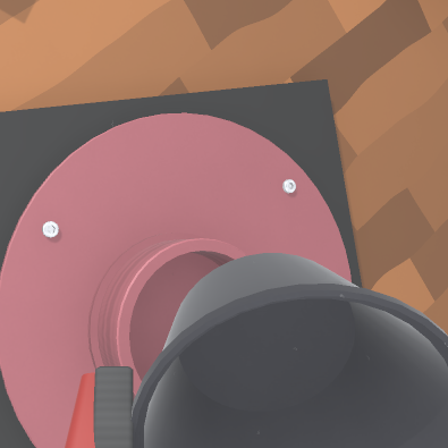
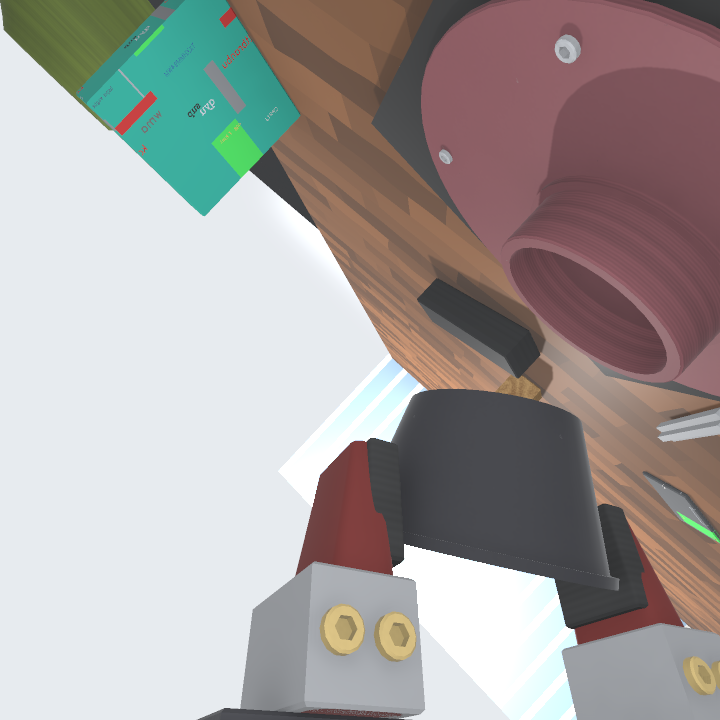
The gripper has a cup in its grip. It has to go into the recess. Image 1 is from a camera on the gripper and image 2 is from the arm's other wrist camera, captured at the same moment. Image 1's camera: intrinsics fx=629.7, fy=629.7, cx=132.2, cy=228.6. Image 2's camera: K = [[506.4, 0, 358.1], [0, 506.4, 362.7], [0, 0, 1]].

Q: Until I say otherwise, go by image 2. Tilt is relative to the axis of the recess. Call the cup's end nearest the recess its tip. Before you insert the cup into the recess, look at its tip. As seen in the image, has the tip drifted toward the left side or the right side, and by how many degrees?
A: The left side, 32.8 degrees

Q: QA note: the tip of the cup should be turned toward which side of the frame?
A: Right

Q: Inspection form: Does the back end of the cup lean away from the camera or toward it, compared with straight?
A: The back end leans 9.3° toward the camera.

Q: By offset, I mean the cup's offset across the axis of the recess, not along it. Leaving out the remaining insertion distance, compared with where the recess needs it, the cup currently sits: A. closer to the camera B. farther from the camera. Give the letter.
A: B

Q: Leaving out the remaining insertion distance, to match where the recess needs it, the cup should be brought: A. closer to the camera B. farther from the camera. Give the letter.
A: A
